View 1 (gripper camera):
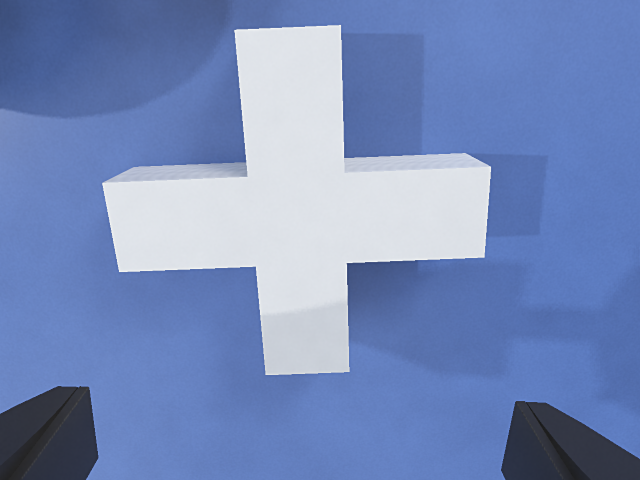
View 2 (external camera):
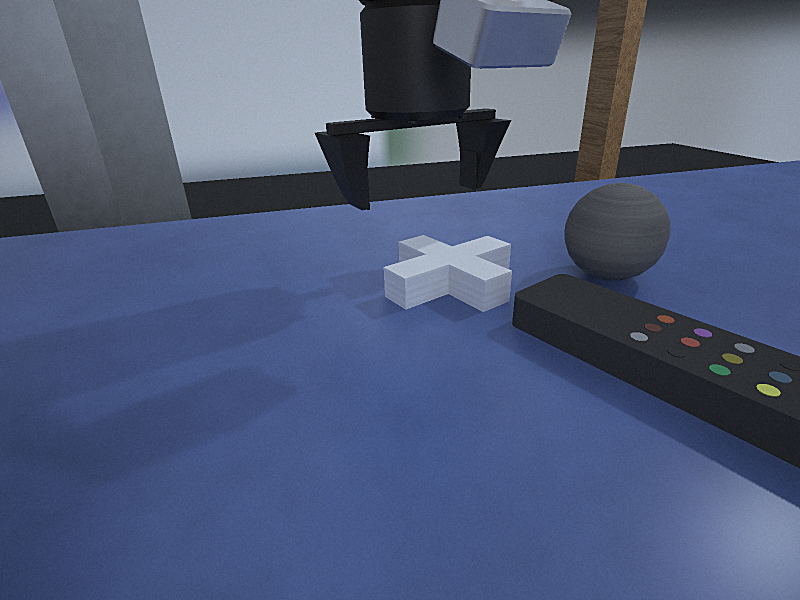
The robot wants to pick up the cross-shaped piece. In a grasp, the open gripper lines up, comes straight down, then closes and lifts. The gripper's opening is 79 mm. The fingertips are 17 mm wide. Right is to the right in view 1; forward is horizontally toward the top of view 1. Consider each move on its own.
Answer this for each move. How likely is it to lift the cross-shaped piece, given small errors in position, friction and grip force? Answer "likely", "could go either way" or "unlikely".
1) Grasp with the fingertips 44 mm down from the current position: likely
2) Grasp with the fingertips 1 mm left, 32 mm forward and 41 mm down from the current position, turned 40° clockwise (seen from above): likely
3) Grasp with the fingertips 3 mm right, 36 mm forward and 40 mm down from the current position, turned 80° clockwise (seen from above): unlikely
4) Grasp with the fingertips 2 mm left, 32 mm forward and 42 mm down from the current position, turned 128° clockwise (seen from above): likely
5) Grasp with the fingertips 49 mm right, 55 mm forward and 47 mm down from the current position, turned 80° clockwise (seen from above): unlikely
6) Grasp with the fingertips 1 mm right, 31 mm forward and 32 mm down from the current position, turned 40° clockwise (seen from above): could go either way
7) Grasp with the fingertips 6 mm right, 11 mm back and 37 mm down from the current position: likely
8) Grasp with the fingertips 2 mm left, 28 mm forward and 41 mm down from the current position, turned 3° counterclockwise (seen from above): unlikely
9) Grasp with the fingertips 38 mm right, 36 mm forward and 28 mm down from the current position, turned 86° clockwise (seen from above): unlikely
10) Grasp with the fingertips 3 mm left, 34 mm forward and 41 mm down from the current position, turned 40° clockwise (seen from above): likely
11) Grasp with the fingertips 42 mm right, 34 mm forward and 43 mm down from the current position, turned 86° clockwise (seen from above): likely
